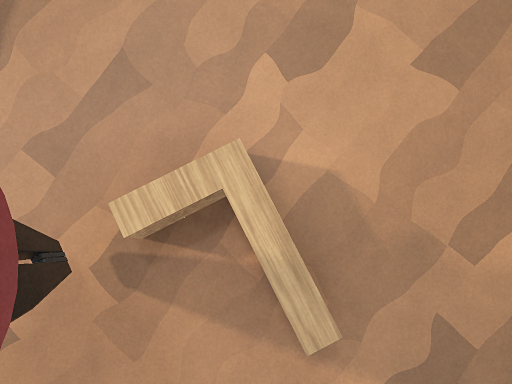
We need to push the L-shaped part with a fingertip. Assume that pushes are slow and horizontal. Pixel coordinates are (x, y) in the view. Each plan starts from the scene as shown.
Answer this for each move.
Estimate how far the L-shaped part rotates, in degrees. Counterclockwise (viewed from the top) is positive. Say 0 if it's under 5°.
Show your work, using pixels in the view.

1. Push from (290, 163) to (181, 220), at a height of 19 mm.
Center of mass: (237, 228)
Looking along the push, its line passes 15 mm right of the center of mass.
Pushing on the right turns it counterclockwise.
Answer: 33

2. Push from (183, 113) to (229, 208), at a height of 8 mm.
Center of mass: (237, 228)
Looking along the push, its line passes 1 mm left of the center of mass.
That leaves almost no lever to turn it.
Answer: 0

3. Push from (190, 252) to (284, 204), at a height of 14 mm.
Center of mass: (237, 228)
The line of the push goes through the center of mass.
That leaves almost no lever to turn it.
Answer: 0
